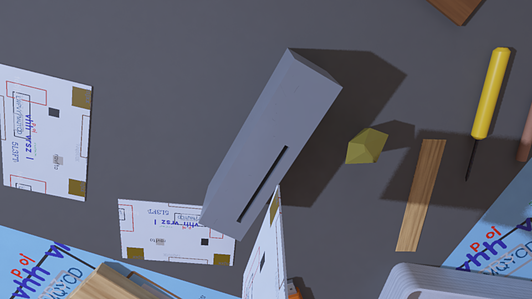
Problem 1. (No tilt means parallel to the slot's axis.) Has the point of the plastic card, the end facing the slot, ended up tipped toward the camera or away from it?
Toward the camera
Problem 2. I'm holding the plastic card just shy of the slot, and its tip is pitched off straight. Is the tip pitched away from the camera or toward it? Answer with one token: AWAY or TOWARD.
TOWARD
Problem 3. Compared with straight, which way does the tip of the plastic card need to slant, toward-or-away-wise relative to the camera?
Away from the camera
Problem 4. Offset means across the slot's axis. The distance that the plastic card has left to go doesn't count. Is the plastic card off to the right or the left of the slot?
It's off to the left.
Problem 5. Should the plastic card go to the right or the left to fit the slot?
It should go to the right.
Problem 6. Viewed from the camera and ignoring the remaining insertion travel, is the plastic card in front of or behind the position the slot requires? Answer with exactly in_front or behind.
behind
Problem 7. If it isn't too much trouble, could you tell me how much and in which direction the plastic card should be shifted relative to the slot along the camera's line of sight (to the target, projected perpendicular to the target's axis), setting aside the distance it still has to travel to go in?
1.6 mm toward the camera
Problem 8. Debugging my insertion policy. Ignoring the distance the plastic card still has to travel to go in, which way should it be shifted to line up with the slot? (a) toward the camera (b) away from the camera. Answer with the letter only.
a
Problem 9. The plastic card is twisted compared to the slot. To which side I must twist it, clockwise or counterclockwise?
Clockwise
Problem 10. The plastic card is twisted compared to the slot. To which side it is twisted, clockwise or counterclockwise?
Counterclockwise
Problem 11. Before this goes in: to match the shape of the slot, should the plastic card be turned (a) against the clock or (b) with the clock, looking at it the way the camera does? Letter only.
b
